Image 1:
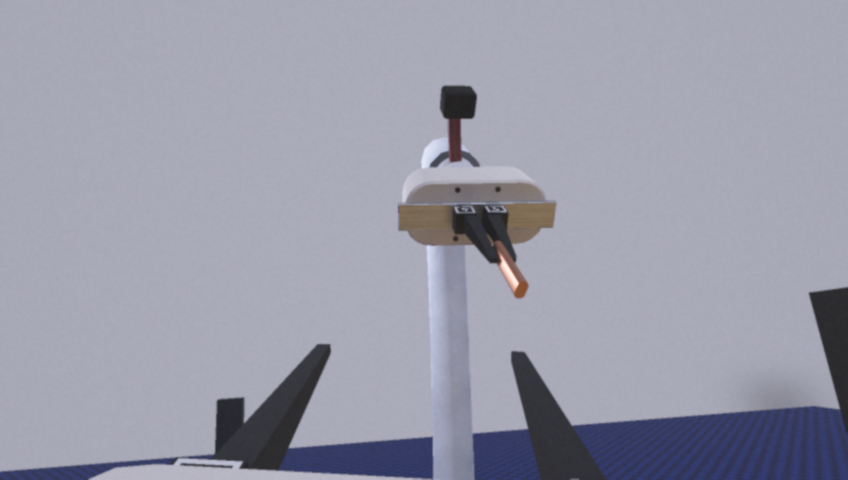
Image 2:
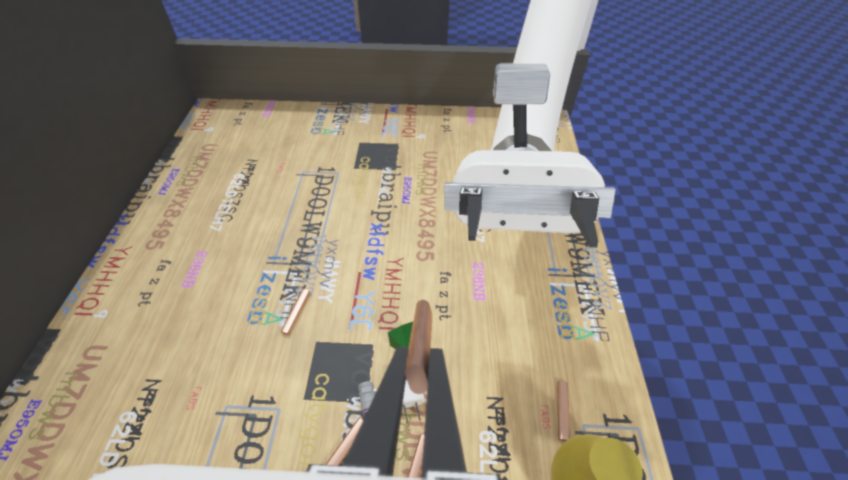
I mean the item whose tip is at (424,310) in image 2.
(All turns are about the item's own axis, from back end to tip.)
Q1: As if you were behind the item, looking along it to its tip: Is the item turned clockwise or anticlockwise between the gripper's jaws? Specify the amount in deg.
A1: 16° anticlockwise
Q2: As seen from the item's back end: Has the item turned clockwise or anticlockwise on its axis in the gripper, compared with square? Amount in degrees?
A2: 16° anticlockwise
